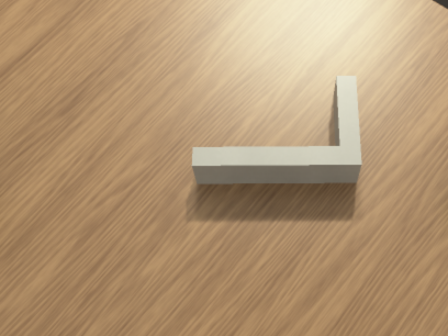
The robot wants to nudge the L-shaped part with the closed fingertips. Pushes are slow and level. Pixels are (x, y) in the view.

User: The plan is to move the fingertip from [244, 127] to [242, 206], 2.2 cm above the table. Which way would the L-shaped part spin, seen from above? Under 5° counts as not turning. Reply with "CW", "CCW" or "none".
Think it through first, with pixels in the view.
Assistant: In the view, it goes mostly down.
The center of mass is at [300, 150].
The push's line passes left of the center of mass.
Pushing down, left of the center of mass, turns it counterclockwise.
Answer: CCW
